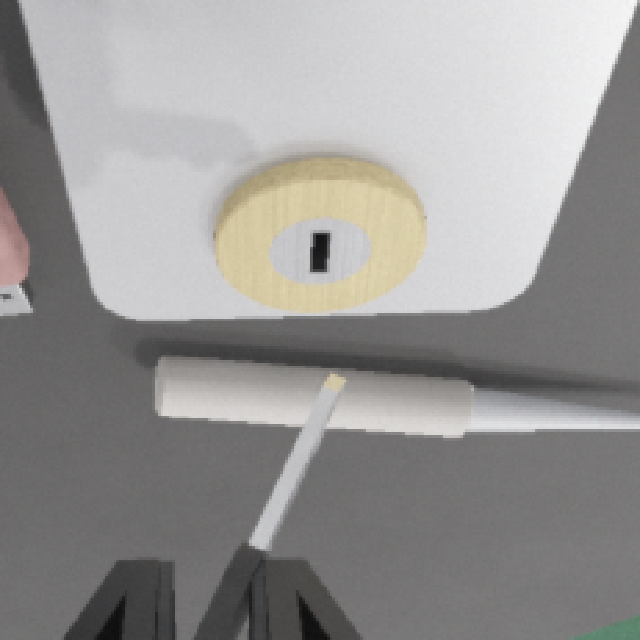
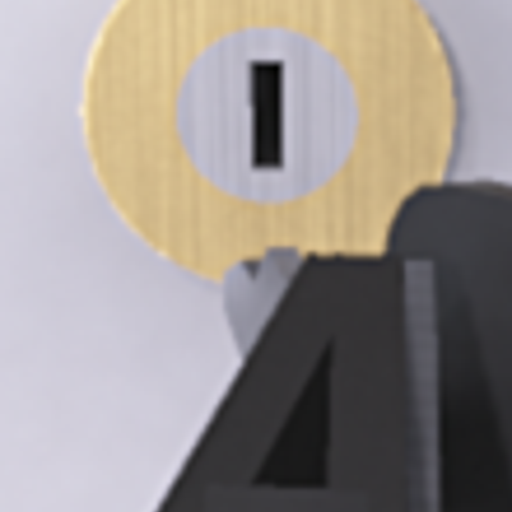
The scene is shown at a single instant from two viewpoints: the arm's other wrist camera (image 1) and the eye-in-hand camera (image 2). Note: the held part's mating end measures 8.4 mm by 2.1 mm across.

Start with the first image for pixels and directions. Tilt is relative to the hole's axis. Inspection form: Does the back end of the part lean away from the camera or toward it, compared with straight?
The back end leans 8° away from the camera.
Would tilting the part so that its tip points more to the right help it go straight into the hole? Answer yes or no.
no
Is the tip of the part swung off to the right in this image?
Yes.
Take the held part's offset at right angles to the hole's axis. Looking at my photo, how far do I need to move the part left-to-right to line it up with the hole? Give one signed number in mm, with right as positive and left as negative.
-2 mm
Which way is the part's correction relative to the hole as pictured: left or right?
Left
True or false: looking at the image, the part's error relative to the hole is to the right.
True
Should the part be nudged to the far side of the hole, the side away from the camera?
Yes
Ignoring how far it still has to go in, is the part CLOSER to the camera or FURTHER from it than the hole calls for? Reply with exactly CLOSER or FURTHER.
CLOSER
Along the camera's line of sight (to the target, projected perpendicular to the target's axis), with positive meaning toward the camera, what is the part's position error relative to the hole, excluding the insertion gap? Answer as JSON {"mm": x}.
{"mm": 6}
